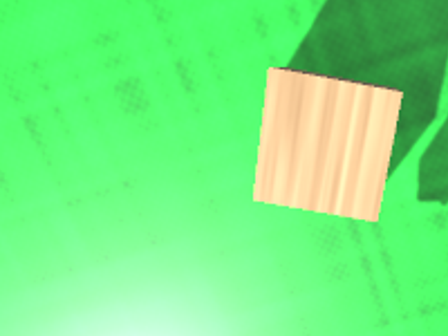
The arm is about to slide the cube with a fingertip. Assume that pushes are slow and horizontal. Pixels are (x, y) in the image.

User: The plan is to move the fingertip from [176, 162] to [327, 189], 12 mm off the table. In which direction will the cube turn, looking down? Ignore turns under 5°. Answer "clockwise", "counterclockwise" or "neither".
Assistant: counterclockwise
